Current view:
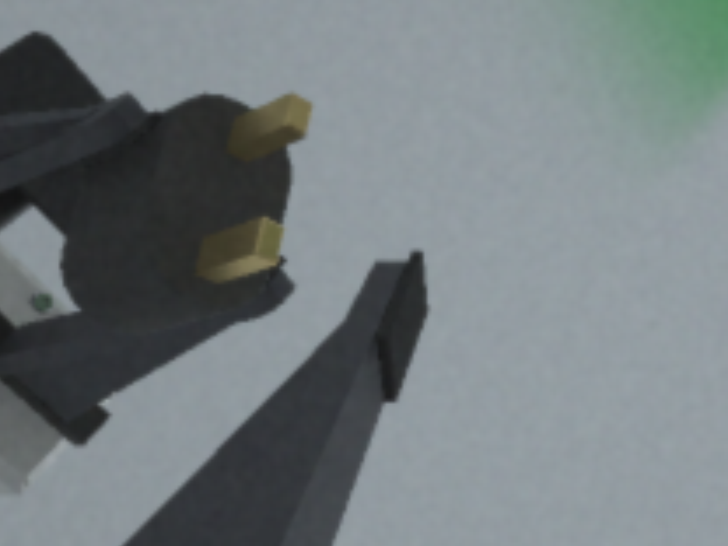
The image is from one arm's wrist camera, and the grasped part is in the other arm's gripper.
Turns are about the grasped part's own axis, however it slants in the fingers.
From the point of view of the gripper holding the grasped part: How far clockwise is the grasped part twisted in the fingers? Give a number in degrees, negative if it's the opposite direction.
27
